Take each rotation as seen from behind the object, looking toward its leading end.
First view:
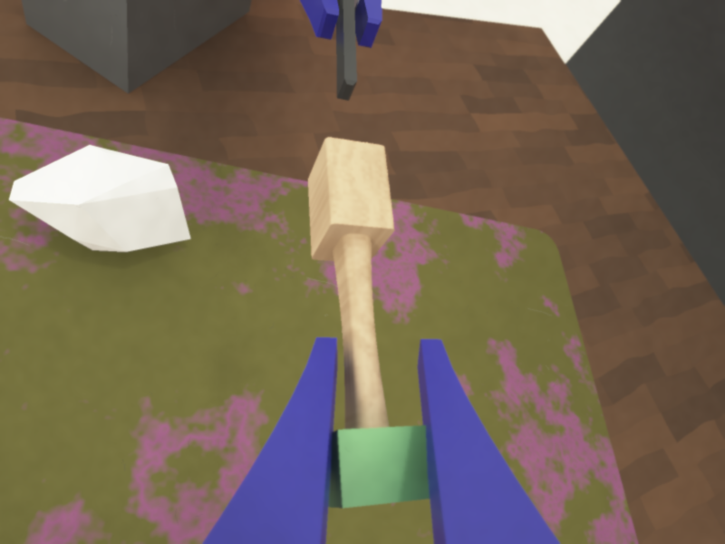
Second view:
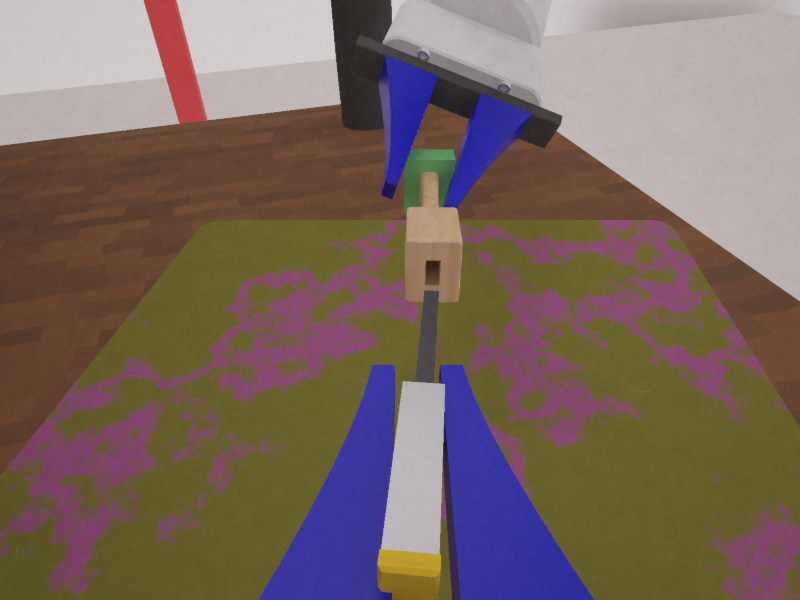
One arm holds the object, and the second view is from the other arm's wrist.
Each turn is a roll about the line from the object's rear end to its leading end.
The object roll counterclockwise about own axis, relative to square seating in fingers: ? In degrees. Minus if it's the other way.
-19

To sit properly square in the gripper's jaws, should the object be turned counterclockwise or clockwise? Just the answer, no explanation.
counterclockwise
